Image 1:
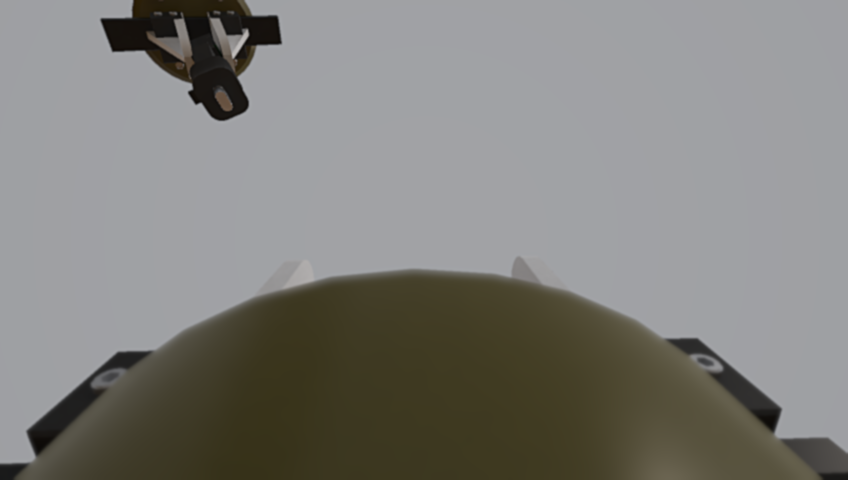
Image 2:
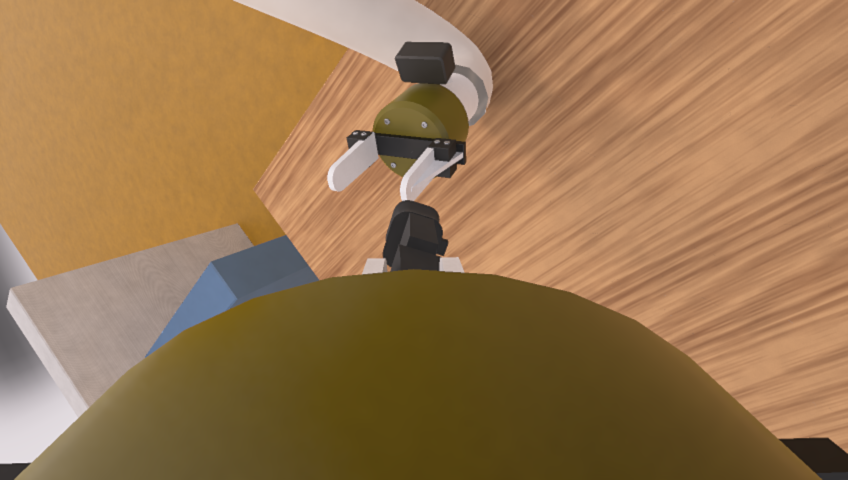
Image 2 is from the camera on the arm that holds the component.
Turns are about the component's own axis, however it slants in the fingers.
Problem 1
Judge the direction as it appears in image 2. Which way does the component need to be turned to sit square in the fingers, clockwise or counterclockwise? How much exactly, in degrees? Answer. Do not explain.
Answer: 18.4° counterclockwise
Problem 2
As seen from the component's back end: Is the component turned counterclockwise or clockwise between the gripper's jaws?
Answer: clockwise
